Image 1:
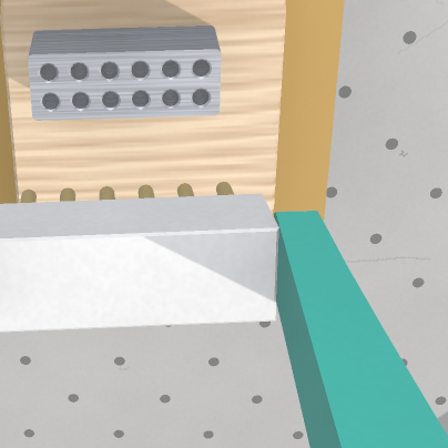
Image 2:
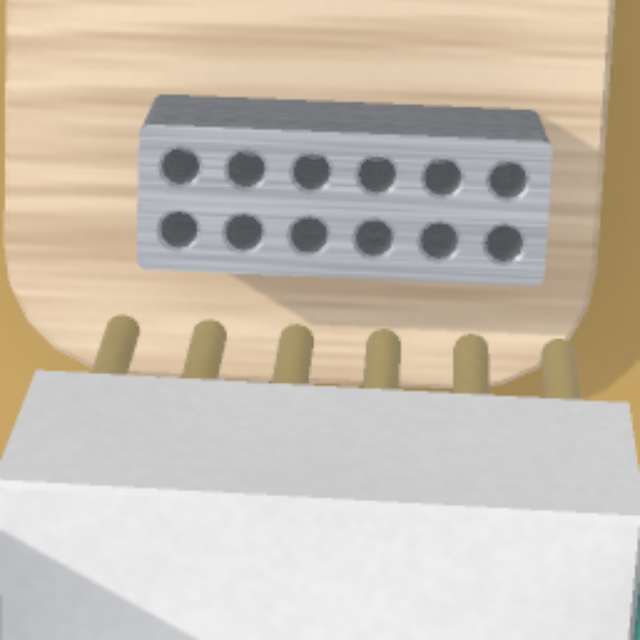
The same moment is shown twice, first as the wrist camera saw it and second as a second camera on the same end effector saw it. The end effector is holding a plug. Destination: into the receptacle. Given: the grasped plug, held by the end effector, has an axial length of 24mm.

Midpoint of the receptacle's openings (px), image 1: [125, 85]
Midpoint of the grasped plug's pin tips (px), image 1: [126, 211]
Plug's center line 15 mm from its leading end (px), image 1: [131, 252]
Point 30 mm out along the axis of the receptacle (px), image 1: [126, 161]
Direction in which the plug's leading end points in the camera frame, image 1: [-0.03, -0.42, 0.91]
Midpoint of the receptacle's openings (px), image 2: [343, 205]
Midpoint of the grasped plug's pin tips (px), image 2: [338, 381]
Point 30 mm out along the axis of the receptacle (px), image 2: [340, 313]
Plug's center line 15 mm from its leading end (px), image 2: [324, 508]
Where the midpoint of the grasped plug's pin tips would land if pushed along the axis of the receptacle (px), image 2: [343, 202]
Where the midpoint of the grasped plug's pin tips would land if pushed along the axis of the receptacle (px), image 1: [125, 87]
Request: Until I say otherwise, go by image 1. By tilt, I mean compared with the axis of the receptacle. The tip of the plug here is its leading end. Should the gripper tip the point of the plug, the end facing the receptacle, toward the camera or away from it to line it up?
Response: Toward the camera
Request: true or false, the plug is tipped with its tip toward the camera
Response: false
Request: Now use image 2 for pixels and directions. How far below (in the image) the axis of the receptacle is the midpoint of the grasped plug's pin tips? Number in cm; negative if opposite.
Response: -0.02
